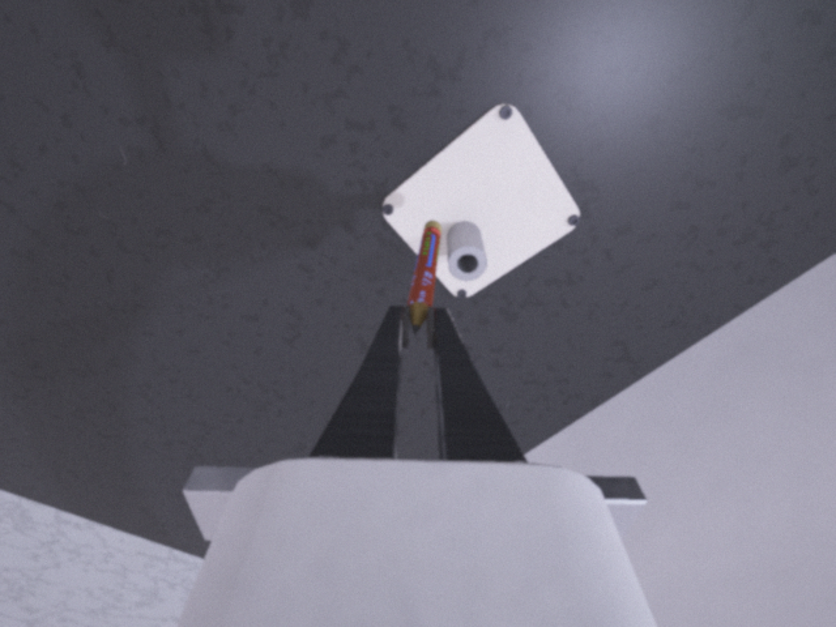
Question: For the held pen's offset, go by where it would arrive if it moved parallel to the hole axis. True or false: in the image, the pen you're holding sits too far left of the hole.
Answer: True
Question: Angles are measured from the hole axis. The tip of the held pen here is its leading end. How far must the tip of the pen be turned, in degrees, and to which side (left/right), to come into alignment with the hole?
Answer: 3.3 degrees, left
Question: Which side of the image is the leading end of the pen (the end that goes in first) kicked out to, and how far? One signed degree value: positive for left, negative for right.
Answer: -3.3°
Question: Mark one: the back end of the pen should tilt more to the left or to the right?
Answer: right
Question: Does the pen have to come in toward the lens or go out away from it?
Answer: out
